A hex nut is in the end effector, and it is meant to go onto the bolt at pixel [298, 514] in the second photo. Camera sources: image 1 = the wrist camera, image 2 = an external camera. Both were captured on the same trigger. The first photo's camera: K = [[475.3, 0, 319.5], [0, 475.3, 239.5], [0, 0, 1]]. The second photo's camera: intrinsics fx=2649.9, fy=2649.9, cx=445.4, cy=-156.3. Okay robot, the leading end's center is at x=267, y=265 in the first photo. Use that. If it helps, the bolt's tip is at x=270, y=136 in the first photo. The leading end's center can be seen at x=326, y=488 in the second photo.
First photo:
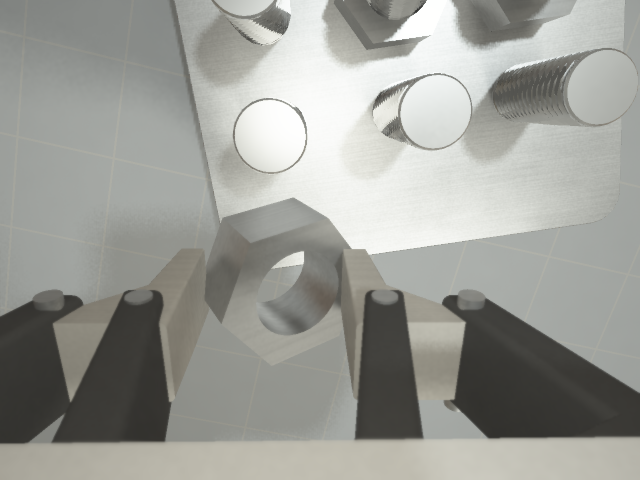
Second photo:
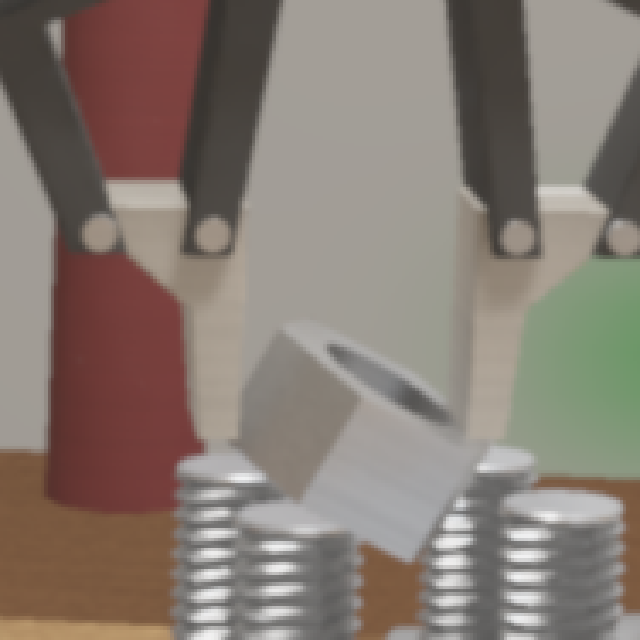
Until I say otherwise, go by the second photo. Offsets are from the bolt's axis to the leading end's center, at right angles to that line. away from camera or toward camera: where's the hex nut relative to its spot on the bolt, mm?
toward camera, 31.0 mm

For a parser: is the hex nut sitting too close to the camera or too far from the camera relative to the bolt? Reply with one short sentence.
It is too close to the camera.

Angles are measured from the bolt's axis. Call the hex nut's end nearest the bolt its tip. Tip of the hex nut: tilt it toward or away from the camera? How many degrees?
Toward, 3°

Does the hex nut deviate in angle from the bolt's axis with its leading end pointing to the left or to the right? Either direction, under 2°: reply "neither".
Left

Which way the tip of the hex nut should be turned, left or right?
It should be turned to the right.

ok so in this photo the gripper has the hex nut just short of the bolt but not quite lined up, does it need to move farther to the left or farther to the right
farther to the left

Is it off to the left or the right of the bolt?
right
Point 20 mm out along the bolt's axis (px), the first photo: x=263, y=142
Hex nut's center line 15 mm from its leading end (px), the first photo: x=295, y=290
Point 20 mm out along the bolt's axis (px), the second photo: x=302, y=381
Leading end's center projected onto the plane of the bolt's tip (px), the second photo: x=324, y=563
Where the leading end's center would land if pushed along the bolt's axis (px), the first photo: x=270, y=253

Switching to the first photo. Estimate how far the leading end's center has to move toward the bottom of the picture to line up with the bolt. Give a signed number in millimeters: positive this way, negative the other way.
-31.3
